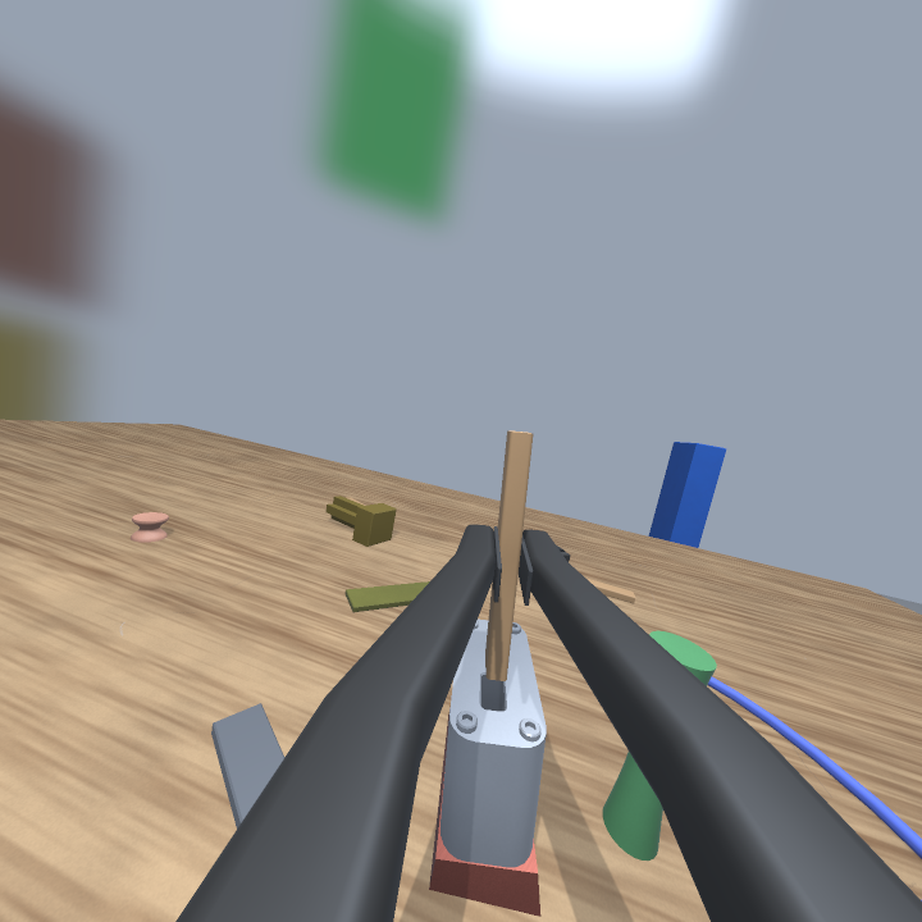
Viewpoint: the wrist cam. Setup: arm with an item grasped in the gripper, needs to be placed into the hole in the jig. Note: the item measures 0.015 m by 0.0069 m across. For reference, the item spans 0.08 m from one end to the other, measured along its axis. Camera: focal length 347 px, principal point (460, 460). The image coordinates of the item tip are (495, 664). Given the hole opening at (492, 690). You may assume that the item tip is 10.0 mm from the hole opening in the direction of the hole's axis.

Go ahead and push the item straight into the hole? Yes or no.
Yes. It's lined up and straight, so guide it straight in.
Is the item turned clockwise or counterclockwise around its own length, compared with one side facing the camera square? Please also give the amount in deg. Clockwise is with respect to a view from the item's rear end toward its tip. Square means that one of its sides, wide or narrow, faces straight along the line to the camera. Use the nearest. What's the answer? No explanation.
counterclockwise, 6 deg
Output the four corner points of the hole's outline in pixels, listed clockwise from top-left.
(481, 672), (502, 675), (506, 710), (481, 707)
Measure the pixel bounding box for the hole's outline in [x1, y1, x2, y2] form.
[481, 672, 506, 710]
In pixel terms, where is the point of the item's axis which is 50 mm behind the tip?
(510, 524)
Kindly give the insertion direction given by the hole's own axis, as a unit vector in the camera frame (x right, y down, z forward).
[-0.08, 0.99, 0.12]
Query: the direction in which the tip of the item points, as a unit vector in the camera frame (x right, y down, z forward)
[-0.08, 0.99, 0.12]
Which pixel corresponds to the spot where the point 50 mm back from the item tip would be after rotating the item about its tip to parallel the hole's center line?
(509, 524)
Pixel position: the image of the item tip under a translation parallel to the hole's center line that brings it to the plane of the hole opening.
(492, 690)
